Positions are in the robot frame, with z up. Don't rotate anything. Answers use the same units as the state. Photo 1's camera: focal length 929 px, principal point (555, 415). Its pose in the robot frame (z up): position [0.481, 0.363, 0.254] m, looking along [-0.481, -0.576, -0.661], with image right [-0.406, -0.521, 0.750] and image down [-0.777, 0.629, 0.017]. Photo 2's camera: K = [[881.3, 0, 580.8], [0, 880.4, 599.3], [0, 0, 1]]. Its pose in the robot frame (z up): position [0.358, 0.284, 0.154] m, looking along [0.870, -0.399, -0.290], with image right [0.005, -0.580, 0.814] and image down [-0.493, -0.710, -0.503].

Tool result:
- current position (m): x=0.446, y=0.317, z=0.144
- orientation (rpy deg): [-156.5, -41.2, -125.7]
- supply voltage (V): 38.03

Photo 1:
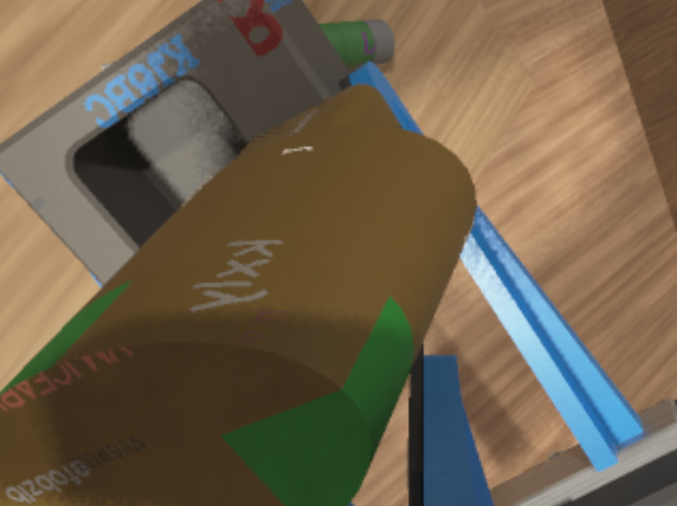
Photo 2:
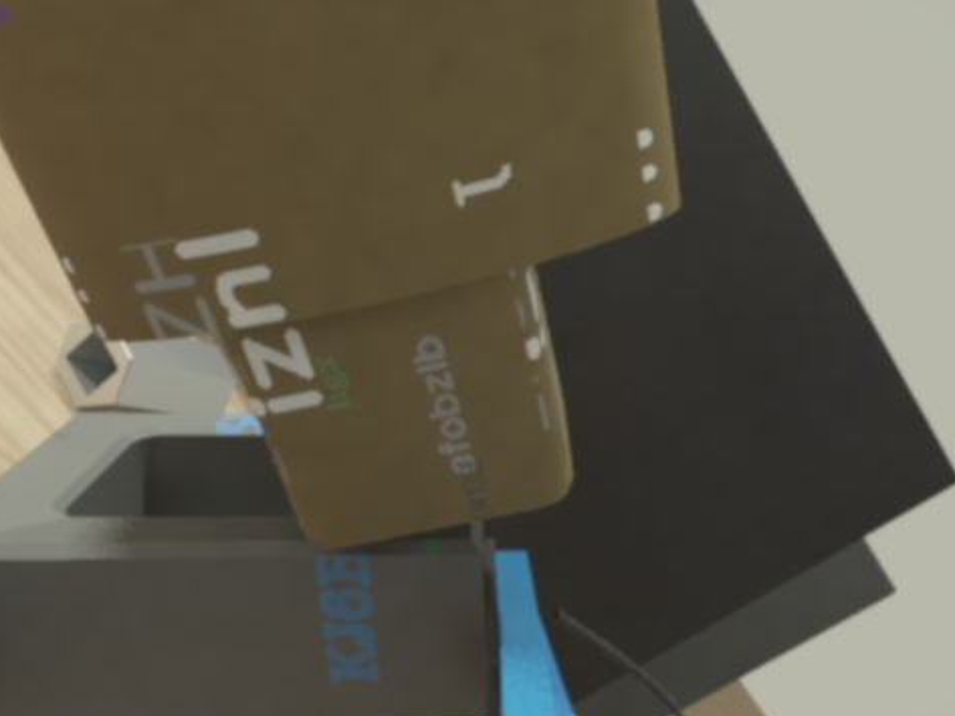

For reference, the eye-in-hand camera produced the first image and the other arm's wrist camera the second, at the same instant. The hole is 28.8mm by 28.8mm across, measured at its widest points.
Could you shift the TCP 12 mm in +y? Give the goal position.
x=0.446, y=0.329, z=0.144
